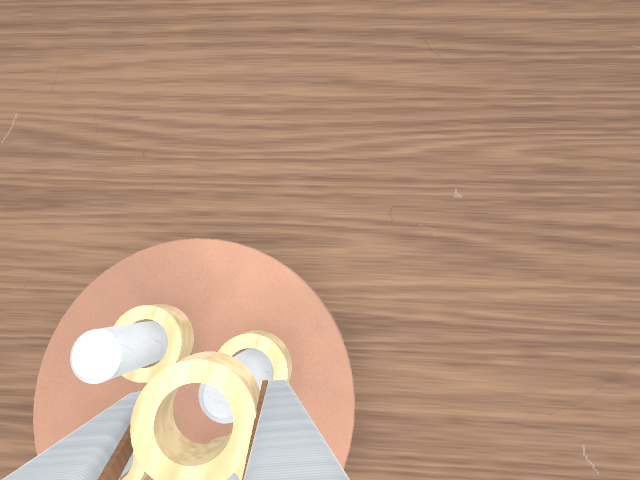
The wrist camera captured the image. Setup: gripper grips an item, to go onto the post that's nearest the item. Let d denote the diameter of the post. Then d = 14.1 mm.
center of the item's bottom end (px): (207, 407)
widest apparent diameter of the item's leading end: 116 px
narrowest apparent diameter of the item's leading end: 107 px
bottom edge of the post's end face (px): (222, 417)
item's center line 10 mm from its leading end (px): (194, 422)
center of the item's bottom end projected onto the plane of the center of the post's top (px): (218, 397)
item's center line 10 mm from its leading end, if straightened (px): (189, 422)

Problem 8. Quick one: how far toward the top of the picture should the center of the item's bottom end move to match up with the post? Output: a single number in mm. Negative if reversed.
0.4

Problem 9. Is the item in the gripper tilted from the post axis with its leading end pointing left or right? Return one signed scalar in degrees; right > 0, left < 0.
-6

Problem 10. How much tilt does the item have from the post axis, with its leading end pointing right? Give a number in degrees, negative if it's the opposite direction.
-6

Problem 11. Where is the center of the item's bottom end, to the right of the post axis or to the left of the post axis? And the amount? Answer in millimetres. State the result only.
left, 1.1 mm

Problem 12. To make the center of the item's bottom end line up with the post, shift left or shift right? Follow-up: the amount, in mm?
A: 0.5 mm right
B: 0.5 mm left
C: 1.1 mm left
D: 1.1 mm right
D
